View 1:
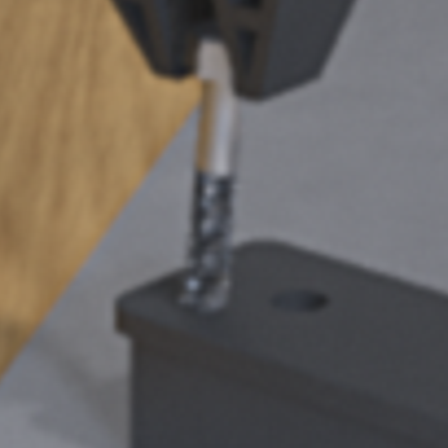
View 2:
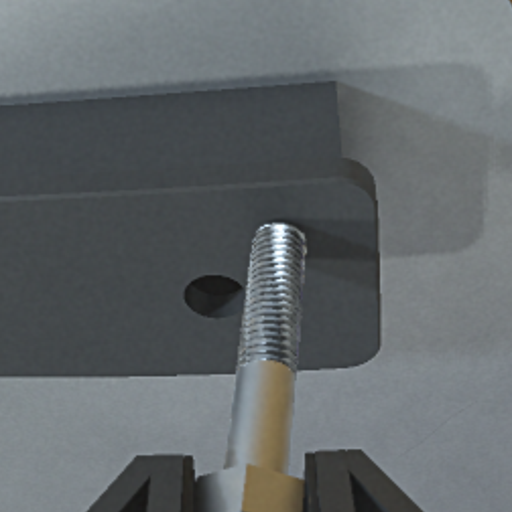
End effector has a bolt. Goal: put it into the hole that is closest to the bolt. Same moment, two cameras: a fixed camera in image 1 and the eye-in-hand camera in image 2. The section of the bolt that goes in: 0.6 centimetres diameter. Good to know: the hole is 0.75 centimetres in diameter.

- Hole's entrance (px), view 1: (299, 301)
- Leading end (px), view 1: (203, 301)
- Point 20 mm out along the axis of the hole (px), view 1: (301, 154)
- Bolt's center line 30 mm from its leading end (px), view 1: (226, 81)
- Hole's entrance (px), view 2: (215, 297)
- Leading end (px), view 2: (279, 239)
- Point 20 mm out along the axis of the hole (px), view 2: (203, 434)
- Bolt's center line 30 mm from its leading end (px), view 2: (255, 477)
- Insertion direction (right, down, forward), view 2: [0.05, -0.54, 0.84]
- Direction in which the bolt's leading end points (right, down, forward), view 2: [0.11, -0.59, 0.80]
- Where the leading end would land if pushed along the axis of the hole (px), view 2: (279, 237)
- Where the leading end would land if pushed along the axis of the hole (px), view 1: (203, 304)
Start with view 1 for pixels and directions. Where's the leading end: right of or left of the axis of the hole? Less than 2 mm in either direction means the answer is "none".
Left
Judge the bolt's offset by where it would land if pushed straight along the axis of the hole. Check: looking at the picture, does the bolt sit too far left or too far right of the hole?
Too far left
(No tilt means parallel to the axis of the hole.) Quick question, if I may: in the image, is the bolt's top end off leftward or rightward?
It is off 5° rightward.
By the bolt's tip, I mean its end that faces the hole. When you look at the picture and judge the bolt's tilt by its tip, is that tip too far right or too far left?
The tip is too far left.
